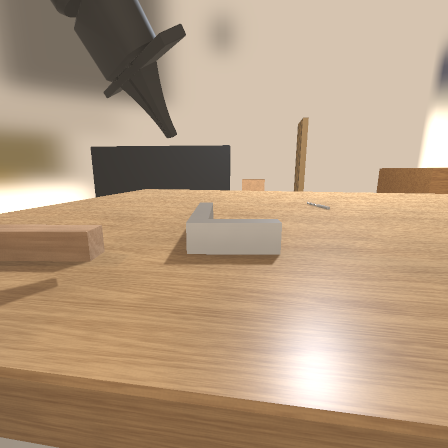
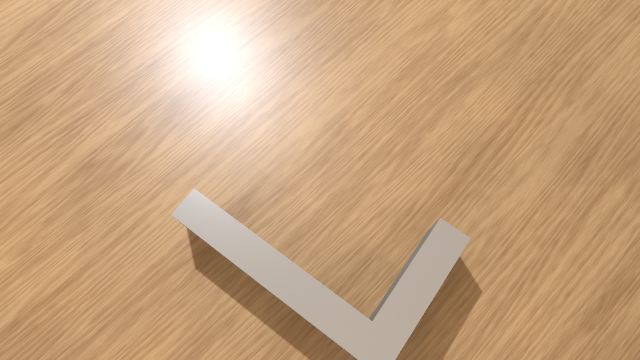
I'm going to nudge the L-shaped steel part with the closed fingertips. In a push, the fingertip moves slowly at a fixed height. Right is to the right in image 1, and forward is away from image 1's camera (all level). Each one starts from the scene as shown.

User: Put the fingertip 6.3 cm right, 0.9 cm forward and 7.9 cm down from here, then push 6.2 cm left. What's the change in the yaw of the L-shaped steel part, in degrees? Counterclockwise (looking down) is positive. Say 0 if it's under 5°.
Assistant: 0

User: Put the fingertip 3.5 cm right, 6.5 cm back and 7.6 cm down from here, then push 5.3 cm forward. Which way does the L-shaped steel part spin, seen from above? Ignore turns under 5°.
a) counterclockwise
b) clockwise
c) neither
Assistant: c

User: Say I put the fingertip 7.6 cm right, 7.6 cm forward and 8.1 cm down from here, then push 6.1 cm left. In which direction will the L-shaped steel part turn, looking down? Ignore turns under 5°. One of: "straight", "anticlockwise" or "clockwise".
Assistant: anticlockwise
